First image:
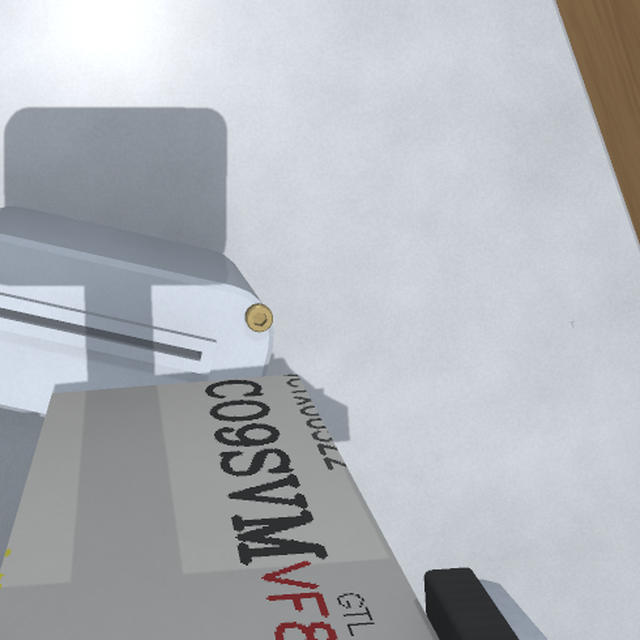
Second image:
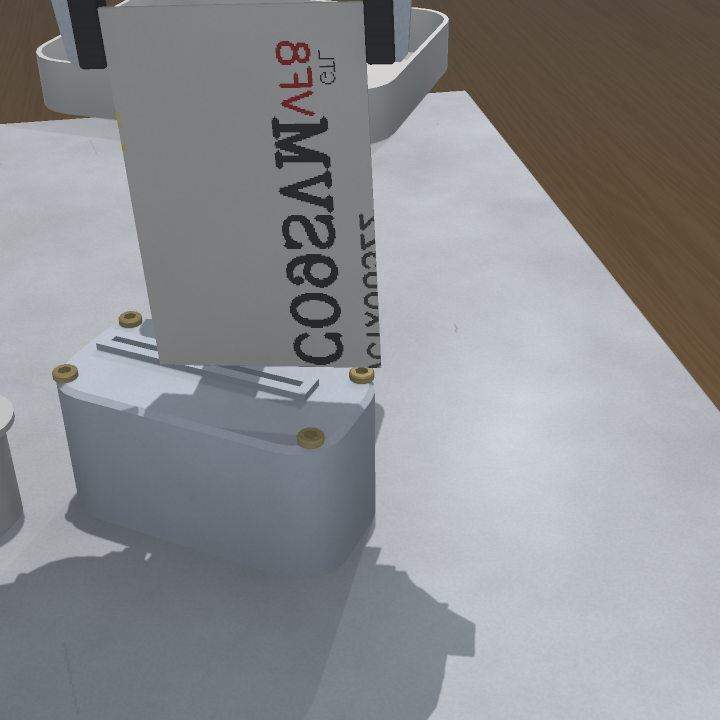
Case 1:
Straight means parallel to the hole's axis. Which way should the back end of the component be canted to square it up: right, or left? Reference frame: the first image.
It should be canted right.
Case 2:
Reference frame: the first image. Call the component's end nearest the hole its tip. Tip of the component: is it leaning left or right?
Right.
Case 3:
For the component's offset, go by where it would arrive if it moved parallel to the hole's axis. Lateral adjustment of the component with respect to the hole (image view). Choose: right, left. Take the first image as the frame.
Left
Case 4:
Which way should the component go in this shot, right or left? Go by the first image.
It should go left.
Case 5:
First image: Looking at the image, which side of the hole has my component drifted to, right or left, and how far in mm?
Right, 20 mm
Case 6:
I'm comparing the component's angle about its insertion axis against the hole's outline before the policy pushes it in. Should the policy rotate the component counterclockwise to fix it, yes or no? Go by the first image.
No.
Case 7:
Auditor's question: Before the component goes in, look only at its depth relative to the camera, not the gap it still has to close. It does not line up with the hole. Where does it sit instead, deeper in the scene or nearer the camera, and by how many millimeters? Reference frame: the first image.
Deeper in the scene, 11 mm
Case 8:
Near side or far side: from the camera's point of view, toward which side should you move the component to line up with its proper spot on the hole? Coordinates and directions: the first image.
Near side
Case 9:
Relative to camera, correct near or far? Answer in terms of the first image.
Near
